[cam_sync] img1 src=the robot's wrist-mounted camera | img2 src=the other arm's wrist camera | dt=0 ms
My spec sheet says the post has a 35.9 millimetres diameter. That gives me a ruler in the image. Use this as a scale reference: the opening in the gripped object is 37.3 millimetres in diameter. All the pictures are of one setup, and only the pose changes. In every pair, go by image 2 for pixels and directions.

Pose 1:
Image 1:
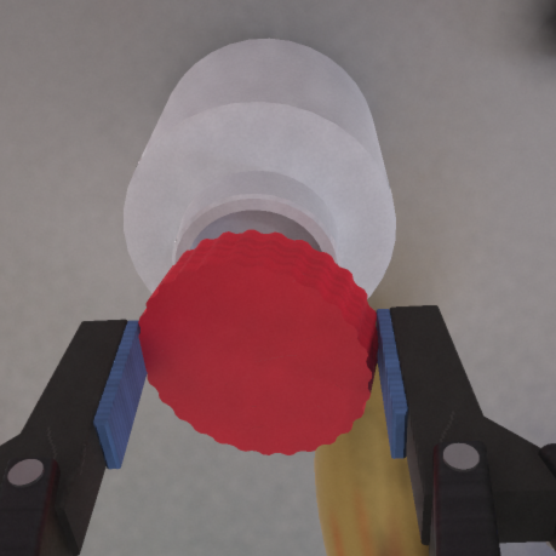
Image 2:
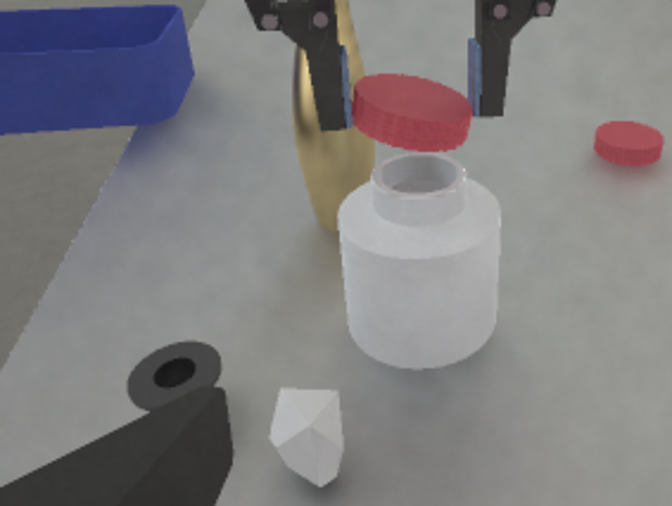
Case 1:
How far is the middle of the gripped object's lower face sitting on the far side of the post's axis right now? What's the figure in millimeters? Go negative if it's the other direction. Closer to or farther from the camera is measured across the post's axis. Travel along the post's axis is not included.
0
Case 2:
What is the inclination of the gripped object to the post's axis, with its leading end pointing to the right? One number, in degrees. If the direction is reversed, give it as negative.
-13
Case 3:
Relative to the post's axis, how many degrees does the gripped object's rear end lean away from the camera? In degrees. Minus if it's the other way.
1
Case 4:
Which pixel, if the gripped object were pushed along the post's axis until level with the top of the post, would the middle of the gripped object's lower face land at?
(410, 173)
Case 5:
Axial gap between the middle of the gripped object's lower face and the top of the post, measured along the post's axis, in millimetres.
20 mm

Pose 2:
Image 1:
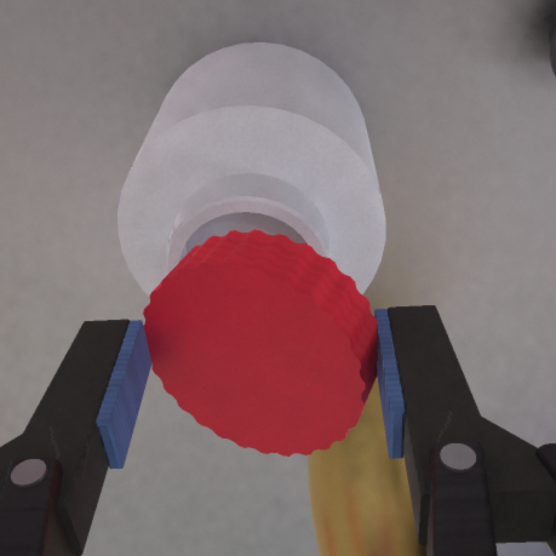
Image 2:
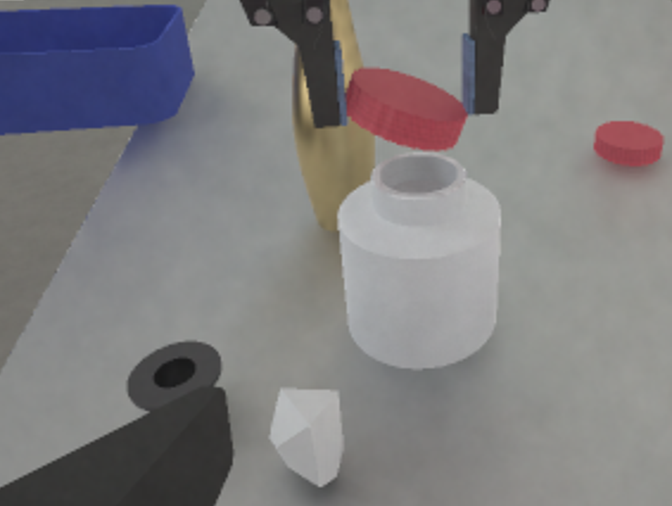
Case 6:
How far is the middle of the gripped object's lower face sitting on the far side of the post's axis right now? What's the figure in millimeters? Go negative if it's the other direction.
-2
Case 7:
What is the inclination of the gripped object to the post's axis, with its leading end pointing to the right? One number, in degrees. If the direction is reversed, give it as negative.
-20
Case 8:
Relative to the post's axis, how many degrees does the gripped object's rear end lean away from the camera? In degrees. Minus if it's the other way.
3
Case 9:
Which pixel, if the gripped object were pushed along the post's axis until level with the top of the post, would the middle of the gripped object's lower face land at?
(403, 176)
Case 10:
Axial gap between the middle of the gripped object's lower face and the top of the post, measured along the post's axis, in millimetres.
22 mm

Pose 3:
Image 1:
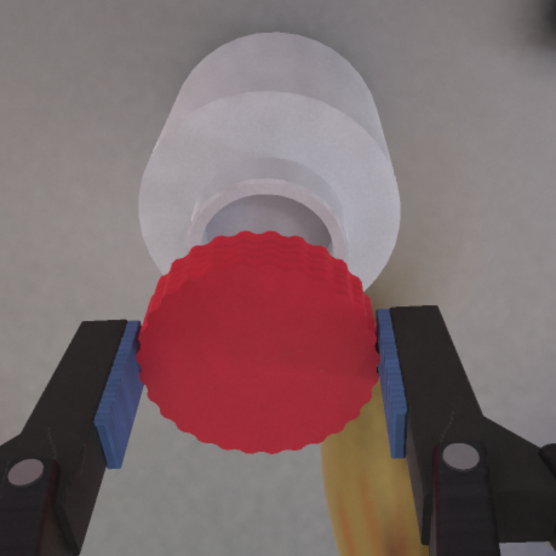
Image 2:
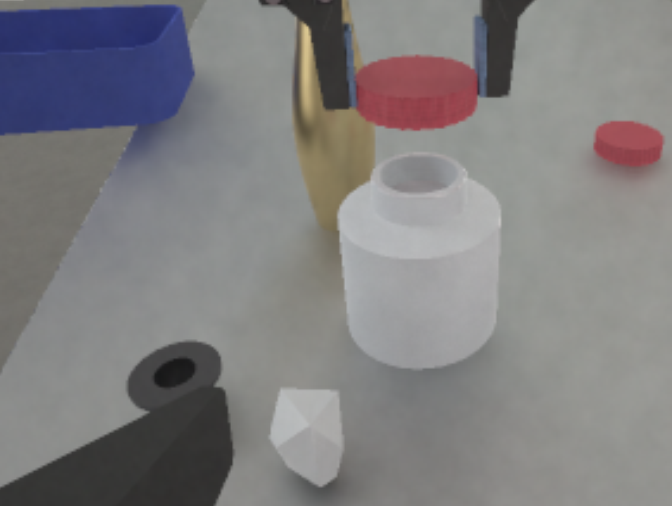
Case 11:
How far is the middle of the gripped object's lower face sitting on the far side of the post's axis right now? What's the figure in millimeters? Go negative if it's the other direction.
0
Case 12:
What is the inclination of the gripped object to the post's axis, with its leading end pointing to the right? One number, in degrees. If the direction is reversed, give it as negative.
0
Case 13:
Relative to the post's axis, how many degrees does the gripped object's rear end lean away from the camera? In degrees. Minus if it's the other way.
0
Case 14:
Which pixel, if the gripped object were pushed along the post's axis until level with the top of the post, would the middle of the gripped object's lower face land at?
(419, 173)
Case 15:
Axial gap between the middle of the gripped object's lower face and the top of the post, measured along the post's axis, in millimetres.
28 mm

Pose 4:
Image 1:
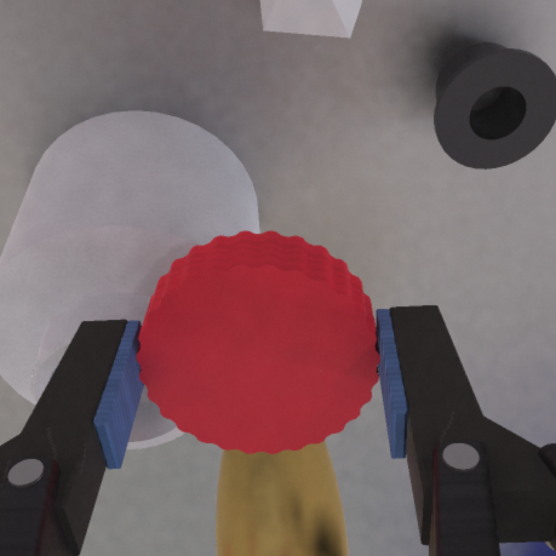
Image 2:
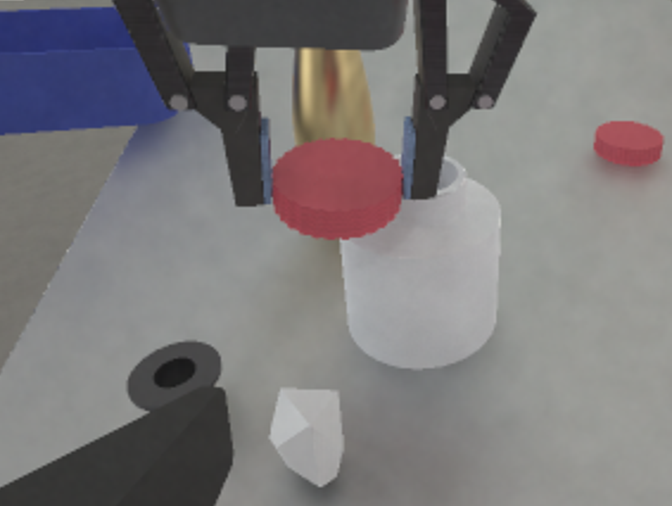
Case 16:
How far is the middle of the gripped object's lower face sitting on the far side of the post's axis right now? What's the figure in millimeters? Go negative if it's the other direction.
-20
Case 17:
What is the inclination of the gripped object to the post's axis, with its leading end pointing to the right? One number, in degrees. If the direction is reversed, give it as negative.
-5
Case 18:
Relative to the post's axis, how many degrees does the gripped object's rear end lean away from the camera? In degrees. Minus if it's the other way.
-6
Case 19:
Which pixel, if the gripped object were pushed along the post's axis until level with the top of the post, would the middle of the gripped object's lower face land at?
(339, 206)
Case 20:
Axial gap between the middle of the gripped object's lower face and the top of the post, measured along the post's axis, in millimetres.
3 mm

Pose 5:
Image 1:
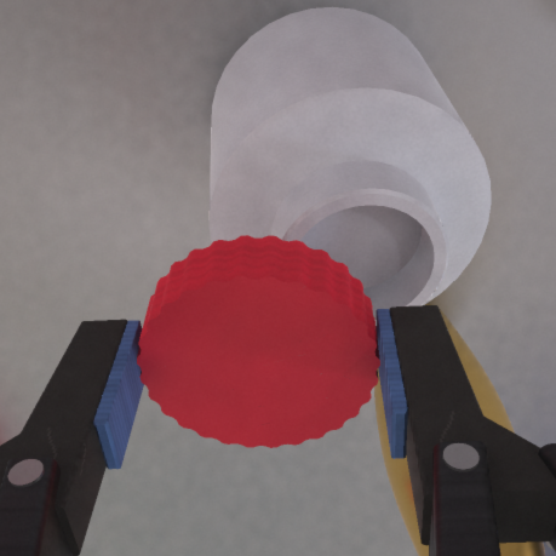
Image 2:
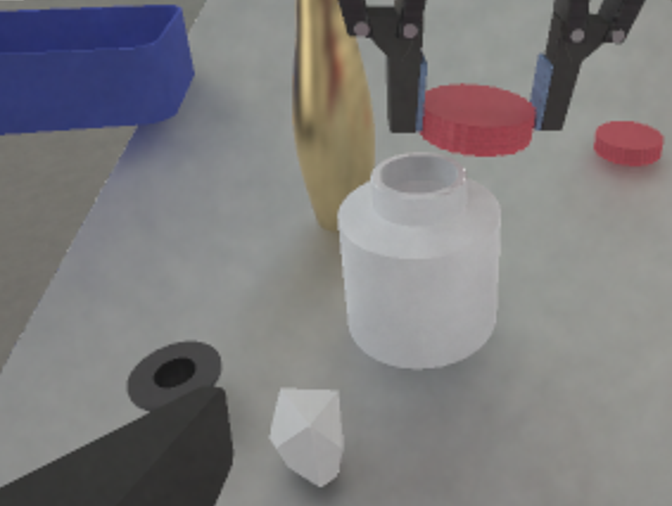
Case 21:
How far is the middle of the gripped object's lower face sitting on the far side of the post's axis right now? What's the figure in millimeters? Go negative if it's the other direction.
5
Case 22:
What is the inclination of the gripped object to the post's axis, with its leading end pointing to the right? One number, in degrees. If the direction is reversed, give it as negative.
-5
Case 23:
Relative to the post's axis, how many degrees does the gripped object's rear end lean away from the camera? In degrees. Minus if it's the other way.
2
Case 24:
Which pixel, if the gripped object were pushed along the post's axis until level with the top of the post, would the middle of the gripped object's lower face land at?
(474, 166)
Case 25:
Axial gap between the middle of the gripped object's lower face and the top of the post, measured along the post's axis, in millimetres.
15 mm
